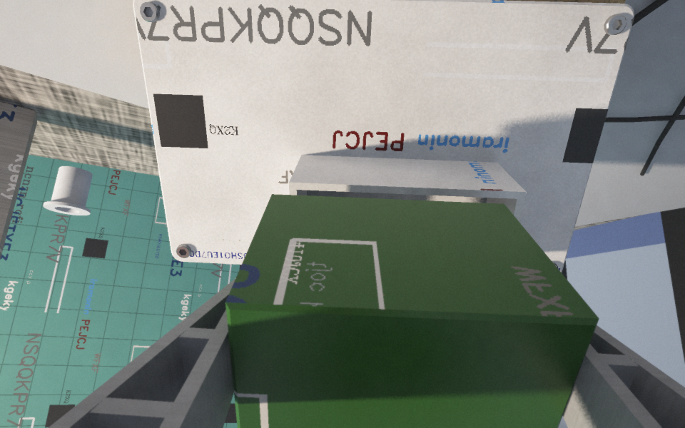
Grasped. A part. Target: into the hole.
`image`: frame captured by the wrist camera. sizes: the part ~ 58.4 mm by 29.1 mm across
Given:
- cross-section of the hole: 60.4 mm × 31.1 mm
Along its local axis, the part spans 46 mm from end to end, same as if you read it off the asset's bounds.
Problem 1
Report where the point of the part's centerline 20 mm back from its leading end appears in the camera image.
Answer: (389, 292)

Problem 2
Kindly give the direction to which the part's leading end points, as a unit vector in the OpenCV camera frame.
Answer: [0.02, -0.43, 0.90]

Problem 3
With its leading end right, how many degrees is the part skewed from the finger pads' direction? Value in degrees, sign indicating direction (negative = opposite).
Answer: -2

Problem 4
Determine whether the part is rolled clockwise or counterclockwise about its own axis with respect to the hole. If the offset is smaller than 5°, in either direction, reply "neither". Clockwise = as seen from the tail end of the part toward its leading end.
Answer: neither

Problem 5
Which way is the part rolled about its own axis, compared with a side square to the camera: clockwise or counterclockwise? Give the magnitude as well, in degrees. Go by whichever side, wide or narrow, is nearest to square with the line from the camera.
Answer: Clockwise, 12°

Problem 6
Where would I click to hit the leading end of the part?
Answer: (382, 247)

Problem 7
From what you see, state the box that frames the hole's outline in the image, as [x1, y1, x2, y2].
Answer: [296, 189, 517, 293]

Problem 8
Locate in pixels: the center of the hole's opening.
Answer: (400, 244)

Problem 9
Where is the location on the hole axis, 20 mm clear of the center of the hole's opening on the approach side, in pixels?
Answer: (407, 282)

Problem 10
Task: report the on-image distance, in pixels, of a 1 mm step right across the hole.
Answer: 3.5

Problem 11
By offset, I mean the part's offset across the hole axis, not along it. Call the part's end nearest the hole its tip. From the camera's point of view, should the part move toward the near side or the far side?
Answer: Toward the far side.

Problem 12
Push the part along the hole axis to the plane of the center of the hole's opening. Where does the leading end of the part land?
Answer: (381, 232)

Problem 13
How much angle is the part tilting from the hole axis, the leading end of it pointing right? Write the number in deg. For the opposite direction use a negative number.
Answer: -1
